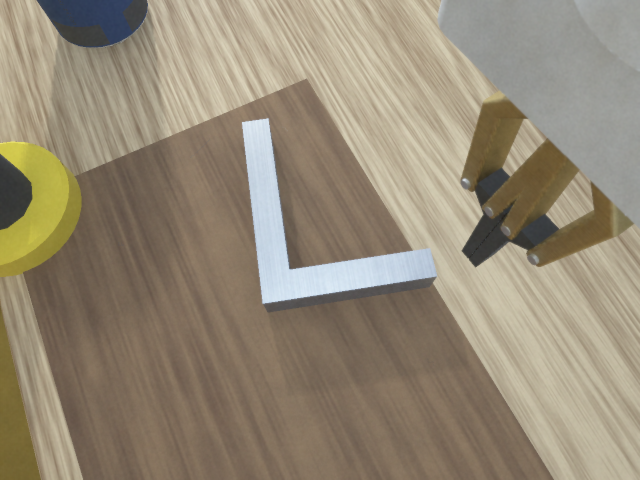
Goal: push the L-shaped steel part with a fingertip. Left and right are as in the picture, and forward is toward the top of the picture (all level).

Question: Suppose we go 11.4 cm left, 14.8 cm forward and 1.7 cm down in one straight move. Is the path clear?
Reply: Yes.
